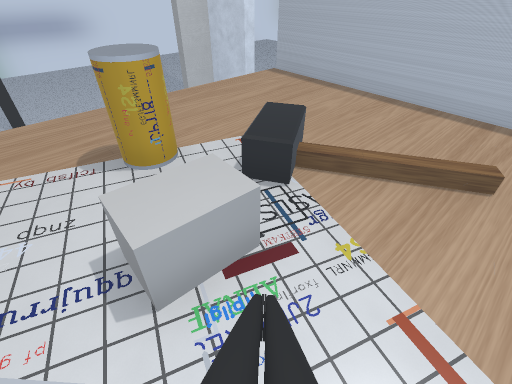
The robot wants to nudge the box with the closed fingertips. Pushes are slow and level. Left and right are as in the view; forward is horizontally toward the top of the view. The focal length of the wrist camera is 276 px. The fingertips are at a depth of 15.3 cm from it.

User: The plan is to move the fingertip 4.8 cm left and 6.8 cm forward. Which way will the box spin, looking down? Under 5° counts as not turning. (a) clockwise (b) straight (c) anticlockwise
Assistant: c

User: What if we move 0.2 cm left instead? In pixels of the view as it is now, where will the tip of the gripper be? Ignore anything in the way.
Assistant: (260, 307)

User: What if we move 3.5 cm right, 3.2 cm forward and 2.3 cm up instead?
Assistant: (322, 235)

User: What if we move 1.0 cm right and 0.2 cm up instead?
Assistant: (282, 305)

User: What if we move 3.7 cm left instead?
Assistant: (196, 307)
